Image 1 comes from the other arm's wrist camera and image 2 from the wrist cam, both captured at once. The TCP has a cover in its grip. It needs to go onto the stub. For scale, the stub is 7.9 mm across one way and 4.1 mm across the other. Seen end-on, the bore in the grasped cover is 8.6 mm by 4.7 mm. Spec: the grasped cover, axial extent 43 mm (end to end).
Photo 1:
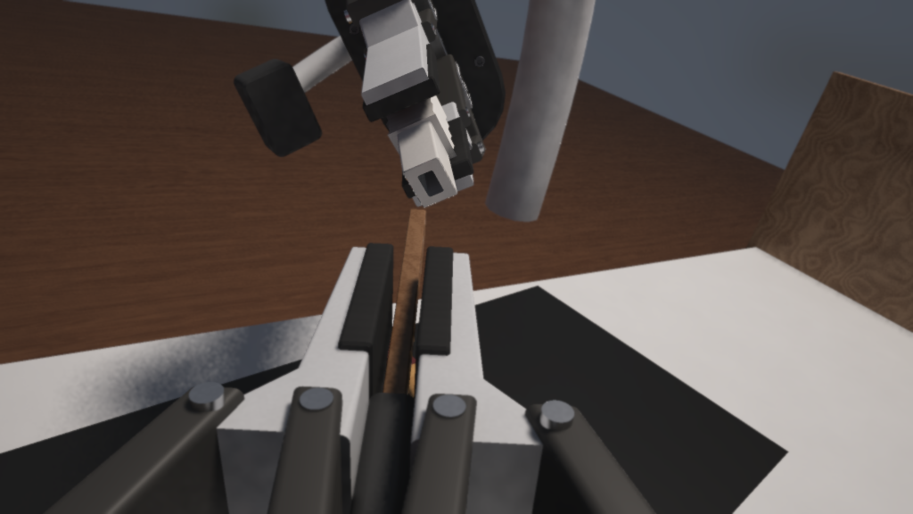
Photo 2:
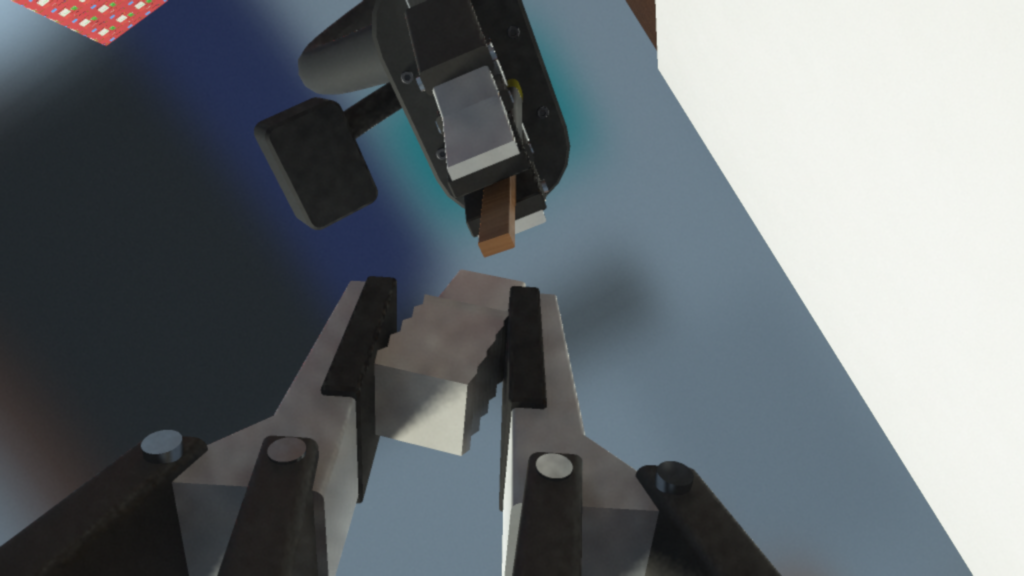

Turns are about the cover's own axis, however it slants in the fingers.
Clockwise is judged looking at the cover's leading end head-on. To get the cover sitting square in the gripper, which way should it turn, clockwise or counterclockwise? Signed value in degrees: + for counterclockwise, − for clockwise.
-1
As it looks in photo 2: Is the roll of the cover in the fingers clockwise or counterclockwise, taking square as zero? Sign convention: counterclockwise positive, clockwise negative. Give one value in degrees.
-1
